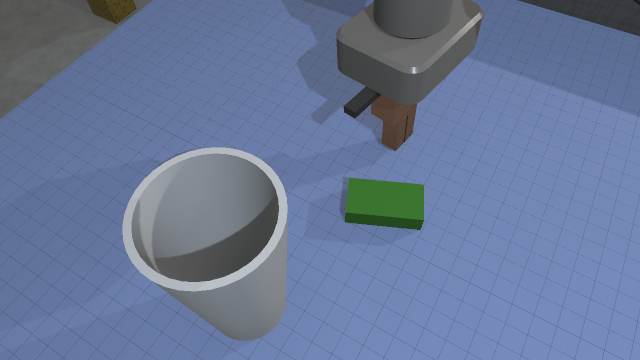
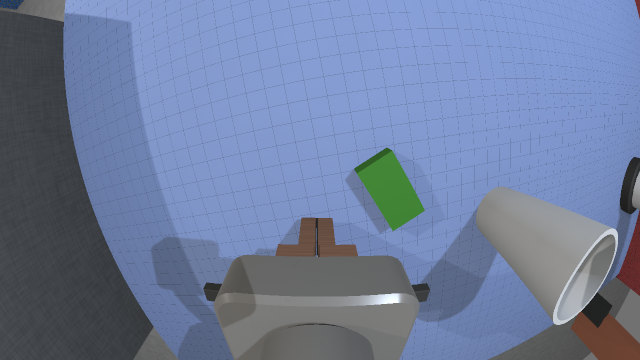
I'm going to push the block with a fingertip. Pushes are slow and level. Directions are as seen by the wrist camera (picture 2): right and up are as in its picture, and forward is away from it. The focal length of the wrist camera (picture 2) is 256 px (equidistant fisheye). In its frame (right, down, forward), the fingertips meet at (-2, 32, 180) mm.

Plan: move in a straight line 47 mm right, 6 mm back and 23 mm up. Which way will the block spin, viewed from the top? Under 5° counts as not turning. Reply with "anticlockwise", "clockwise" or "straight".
straight

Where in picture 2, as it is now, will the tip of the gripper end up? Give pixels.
(384, 193)

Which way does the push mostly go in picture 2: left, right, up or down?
right

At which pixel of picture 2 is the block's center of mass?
(390, 189)

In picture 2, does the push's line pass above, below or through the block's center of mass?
Through it

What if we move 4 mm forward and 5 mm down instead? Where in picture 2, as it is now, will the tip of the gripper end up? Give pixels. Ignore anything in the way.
(316, 231)
